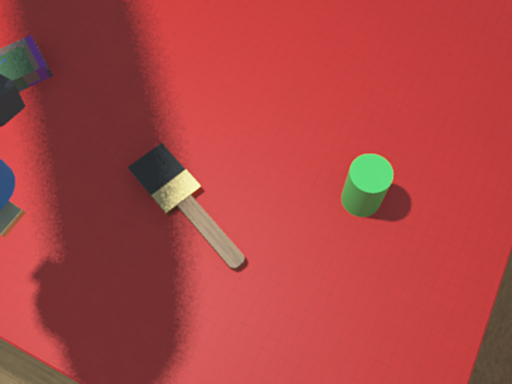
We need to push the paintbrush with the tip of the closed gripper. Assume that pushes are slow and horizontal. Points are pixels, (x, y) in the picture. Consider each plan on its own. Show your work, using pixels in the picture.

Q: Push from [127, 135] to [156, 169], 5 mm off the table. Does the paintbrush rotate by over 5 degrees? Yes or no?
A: Center of mass: [182, 198]
The line of the push goes through the center of mass.
That leaves almost no lever to turn it.
Answer: No

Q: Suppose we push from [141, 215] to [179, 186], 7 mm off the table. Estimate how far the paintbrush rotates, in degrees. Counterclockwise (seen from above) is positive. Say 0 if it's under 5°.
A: Center of mass: [182, 198]
Looking along the push, its line passes 13 mm left of the center of mass.
Pushing on the left turns it clockwise.
Answer: -19

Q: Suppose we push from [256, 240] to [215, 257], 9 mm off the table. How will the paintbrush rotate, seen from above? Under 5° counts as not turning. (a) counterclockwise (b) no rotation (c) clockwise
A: Center of mass: [182, 198]
Looking along the push, its line passes 76 mm left of the center of mass.
Pushing on the left turns it clockwise.
Answer: c

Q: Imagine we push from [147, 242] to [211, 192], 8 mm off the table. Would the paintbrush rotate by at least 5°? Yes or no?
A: Center of mass: [182, 198]
Looking along the push, its line passes 16 mm right of the center of mass.
Pushing on the right turns it counterclockwise.
Answer: Yes

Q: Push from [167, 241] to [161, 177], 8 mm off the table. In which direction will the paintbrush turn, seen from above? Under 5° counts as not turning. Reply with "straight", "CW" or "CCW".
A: Center of mass: [182, 198]
Looking along the push, its line passes 19 mm left of the center of mass.
Pushing on the left turns it clockwise.
Answer: CW

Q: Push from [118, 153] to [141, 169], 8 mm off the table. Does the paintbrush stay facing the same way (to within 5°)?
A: Center of mass: [182, 198]
The line of the push goes through the center of mass.
That leaves almost no lever to turn it.
Answer: Yes.

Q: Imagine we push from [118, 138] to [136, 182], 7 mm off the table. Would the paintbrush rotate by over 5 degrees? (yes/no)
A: Center of mass: [182, 198]
Looking along the push, its line passes 39 mm right of the center of mass.
Pushing on the right turns it counterclockwise.
Answer: yes

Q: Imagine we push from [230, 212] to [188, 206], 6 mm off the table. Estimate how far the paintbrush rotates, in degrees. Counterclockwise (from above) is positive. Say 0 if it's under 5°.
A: Center of mass: [182, 198]
Looking along the push, its line passes 7 mm left of the center of mass.
Pushing on the left turns it clockwise.
Answer: -11
